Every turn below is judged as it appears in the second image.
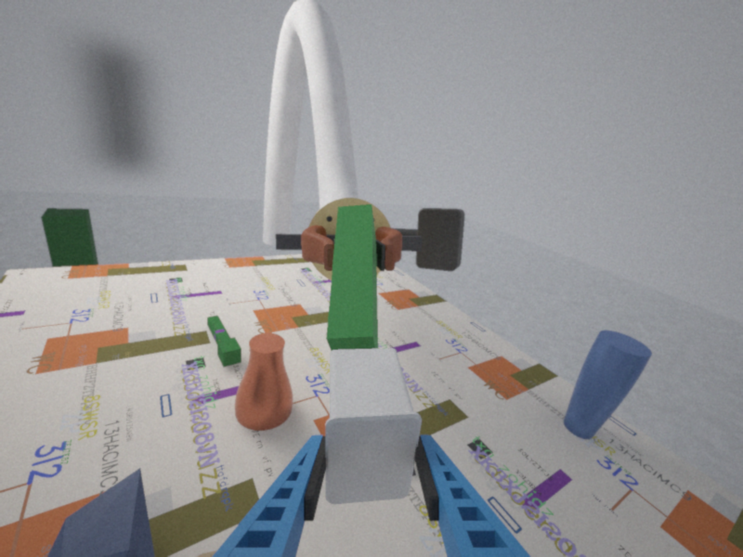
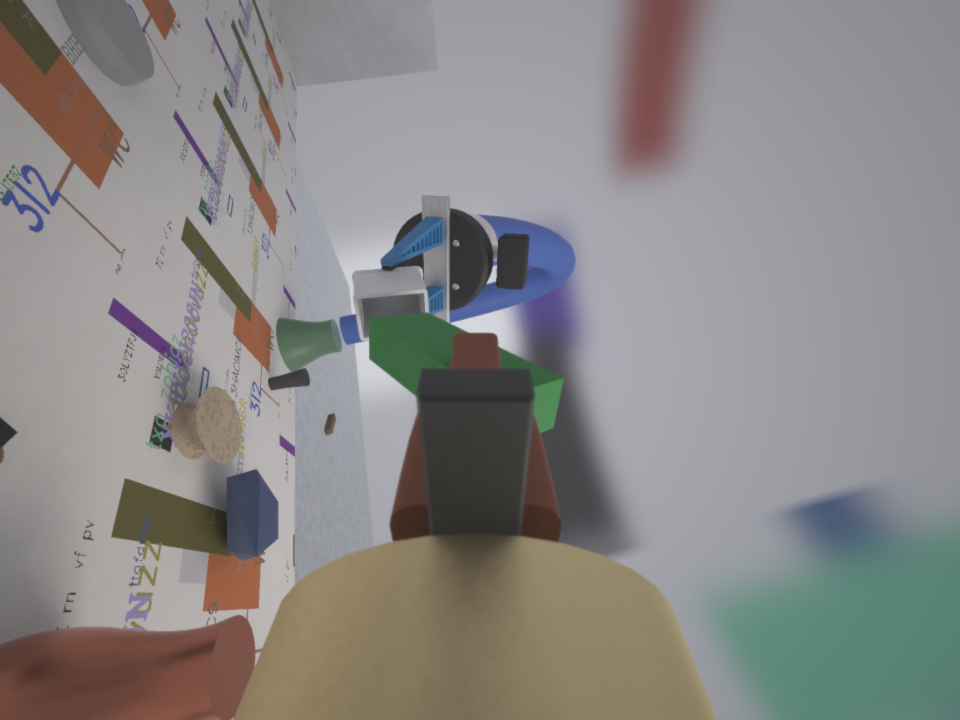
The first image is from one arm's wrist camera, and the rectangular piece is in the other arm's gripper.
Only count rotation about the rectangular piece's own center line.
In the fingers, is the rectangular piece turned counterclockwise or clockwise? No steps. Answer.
Clockwise
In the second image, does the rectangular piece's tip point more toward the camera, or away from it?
Away
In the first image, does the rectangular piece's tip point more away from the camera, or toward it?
Toward
